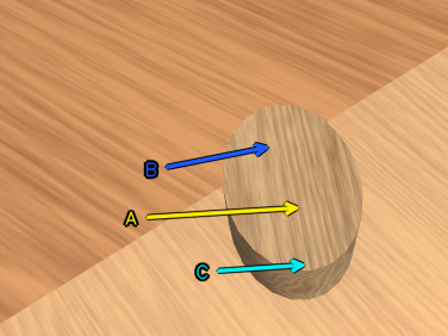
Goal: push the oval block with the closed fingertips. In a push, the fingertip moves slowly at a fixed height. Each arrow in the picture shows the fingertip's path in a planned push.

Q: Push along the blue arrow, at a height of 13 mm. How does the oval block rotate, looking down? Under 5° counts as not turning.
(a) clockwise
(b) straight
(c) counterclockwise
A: a
